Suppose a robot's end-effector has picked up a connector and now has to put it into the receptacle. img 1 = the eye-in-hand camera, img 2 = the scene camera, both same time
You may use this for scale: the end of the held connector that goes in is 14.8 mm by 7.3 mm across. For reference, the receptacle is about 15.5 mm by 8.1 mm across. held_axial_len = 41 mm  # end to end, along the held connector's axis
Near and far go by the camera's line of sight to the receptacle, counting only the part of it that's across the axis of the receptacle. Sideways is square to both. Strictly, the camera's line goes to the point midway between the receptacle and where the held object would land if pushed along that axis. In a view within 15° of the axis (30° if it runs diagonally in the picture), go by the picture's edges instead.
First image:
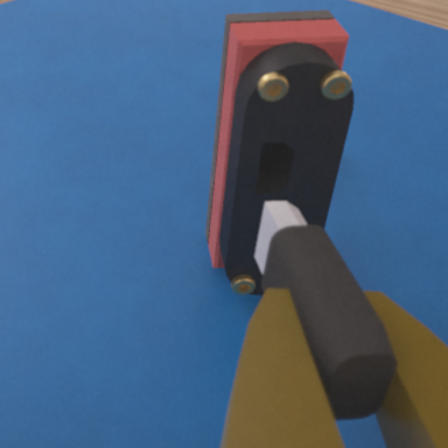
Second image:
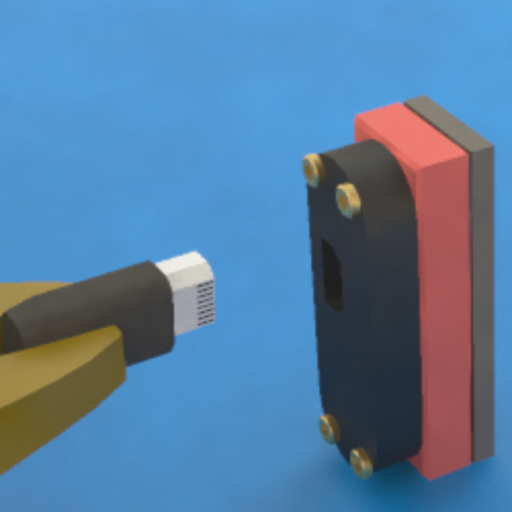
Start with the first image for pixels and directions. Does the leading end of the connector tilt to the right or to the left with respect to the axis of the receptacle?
Left

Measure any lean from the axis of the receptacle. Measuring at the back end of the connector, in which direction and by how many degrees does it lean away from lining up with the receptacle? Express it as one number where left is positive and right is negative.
-5°

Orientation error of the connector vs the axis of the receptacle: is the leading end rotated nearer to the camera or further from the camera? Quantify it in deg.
Further, 1°

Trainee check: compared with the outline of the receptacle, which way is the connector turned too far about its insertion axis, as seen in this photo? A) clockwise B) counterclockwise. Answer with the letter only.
A

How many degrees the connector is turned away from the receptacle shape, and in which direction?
2° clockwise

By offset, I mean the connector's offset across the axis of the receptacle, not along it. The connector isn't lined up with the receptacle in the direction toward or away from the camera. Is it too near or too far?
Too near

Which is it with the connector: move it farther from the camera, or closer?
Move it farther from the camera, 4 mm.
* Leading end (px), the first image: (276, 228)
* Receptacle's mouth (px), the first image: (275, 168)
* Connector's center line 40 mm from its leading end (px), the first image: (357, 385)
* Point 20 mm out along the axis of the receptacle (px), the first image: (296, 221)
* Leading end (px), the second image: (206, 291)
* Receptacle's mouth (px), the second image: (332, 277)
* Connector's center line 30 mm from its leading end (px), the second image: (66, 336)
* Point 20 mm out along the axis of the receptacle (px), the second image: (243, 307)
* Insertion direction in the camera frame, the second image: [0.86, -0.28, 0.44]
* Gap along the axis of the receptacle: 25 mm
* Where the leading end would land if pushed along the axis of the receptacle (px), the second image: (317, 255)
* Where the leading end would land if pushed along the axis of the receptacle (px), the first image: (251, 161)
